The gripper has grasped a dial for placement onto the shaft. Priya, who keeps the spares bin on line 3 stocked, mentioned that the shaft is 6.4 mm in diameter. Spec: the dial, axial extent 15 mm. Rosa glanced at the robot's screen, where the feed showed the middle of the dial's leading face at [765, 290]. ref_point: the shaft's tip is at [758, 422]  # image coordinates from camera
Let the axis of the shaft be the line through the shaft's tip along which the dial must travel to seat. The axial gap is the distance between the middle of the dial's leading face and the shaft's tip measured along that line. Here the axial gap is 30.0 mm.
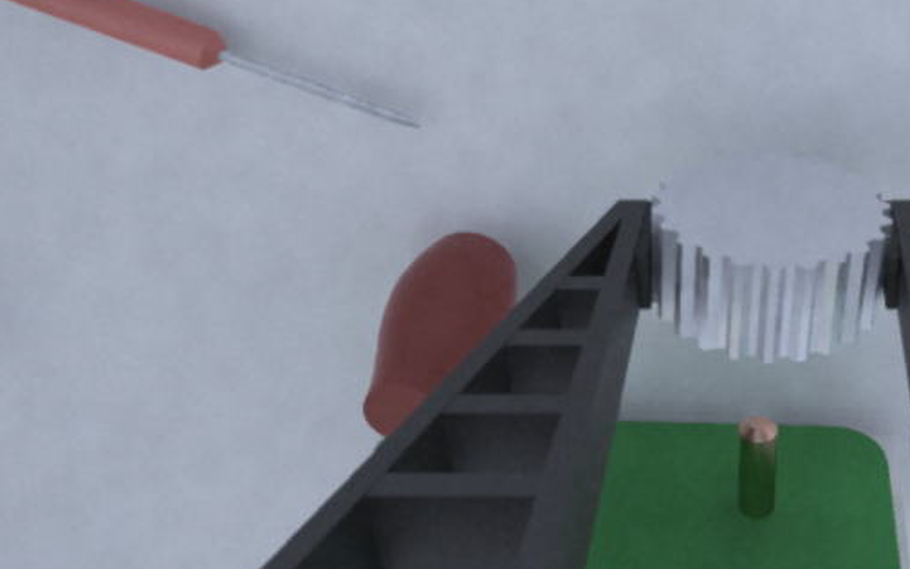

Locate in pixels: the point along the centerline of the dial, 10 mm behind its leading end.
[770, 233]
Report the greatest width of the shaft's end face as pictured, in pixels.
20
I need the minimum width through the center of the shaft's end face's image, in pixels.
13
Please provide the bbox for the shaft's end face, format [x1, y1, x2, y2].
[748, 415, 768, 429]
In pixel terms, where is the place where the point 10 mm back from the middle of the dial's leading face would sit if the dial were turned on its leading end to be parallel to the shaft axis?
[767, 233]
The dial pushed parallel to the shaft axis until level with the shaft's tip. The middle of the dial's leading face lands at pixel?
[761, 444]
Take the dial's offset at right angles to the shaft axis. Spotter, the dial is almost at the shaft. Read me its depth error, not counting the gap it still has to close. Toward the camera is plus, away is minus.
+5 mm
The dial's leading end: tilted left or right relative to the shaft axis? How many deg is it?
2° left
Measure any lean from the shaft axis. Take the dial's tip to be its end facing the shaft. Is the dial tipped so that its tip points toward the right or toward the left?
Its tip points toward the left.
